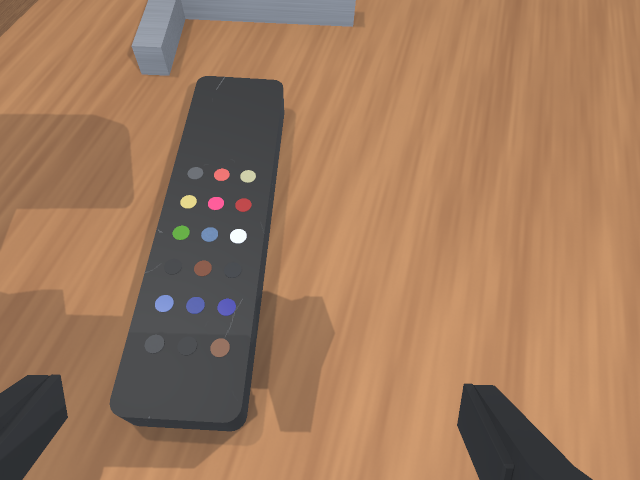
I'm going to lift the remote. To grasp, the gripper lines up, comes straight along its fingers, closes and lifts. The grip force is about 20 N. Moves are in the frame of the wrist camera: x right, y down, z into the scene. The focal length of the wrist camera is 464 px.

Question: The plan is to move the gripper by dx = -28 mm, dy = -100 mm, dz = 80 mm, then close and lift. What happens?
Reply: The fingers miss it, and close on air.
